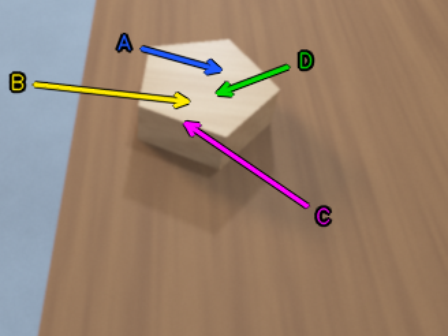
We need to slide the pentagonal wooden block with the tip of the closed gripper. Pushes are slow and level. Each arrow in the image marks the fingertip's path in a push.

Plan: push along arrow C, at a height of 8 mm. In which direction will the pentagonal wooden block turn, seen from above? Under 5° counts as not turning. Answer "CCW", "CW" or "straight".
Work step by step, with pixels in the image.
The push goes from (306, 205) to (186, 123).
In the image, it goes mostly left.
The center of mass is at (202, 98).
The push's line passes below the center of mass.
Pushing left, below the center of mass, turns it clockwise.
Answer: CW
